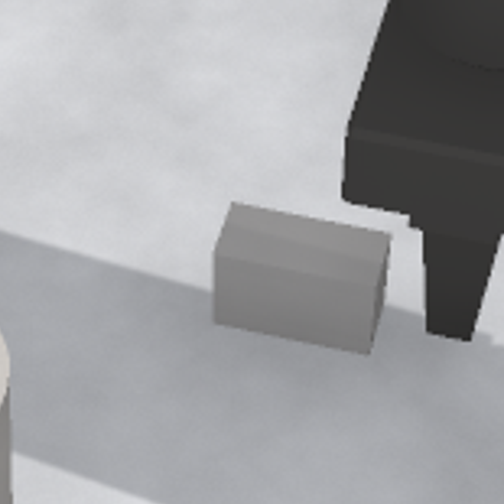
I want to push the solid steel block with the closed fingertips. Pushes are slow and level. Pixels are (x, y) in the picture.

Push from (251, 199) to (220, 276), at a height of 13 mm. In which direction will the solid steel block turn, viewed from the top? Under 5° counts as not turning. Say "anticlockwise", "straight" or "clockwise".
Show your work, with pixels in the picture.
In the picture, it goes mostly down.
The center of mass is at (300, 279). Projected to the push's height, it's at (300, 287).
The push's line passes left of the center of mass.
Pushing down, left of the center of mass, turns it counterclockwise.
Answer: anticlockwise
